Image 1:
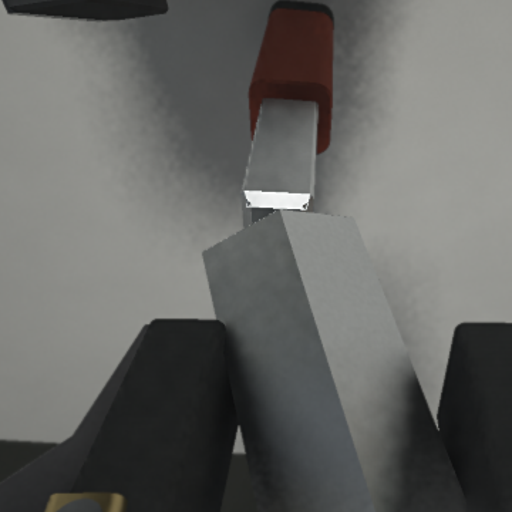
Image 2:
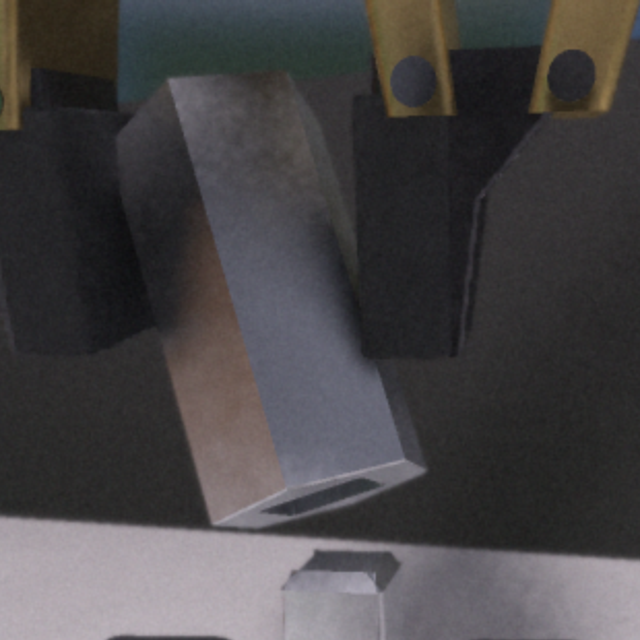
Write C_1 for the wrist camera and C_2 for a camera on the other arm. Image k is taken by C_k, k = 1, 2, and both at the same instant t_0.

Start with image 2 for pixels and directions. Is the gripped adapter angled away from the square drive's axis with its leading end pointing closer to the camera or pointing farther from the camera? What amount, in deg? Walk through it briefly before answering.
If it were straight, the gripped adapter would be seen about 77° from end-on
It's seen about 98° from end-on
Its back end leans 98 - 77 = 21° farther from the camera, so its leading end points closer to the camera
Answer: 21 deg closer
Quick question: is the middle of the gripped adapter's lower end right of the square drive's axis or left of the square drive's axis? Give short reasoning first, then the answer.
Leading end at [324, 498], square drive at [342, 560]
Gap along the axis ≈ 8.3 mm
Pushed straight on, it lands at [328, 563]
Its miss has a component of 14.8 px left
Scale that way ≈ 8.09 px/mm
Offset = 14.8 / 8.09 = 1.8 mm
Answer: left
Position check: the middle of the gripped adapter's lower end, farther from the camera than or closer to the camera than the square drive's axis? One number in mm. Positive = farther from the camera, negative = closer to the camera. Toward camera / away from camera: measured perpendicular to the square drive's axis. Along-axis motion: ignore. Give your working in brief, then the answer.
Image 2: leading end at [324, 498], square drive at [342, 560]
Image 1: leading end at [281, 254], square drive at [277, 226]
Let g be the gap along the axis, d the offset away from image 2's camera, and s the offset to the right in image 2
s ≈ -1.8 mm
In image 2 it looks 7.7 mm out along the axis: 0.96 g + 0.29 d = 7.7
In image 1 it looks 4.5 mm out along the axis: 0.67 g + 0.68 d + 0.29 s = 4.5
Solving: g = 8.2 mm, d = -0.7 mm
Answer: -0.7
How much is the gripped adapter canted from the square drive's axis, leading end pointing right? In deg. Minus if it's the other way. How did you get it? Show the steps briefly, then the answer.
Leading end at [324, 498]
30 mm back along its center line: [257, 270]
If it were straight, that would be at [311, 241]
The difference has a component of 58.6 px left
At about 8.41 px/mm, that's 58.6 / 8.41 = 7.0 mm
Its back end leans asin(7.0 / 30) = 13° that way, so its leading end points right
Answer: 13
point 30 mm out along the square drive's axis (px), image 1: [258, 372]
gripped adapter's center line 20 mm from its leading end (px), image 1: [316, 367]
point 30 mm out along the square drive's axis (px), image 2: [330, 315]
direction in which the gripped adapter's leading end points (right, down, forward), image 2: [0.29, 0.95, -0.12]
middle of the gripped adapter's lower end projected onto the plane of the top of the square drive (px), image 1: [285, 221]
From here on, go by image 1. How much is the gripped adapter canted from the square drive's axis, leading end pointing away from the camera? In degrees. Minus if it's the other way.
-14
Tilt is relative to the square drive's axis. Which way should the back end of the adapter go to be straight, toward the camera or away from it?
Toward the camera, by 14°.
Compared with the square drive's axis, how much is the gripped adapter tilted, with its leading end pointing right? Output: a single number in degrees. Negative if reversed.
-20
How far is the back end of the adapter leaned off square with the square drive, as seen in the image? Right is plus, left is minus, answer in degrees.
20°
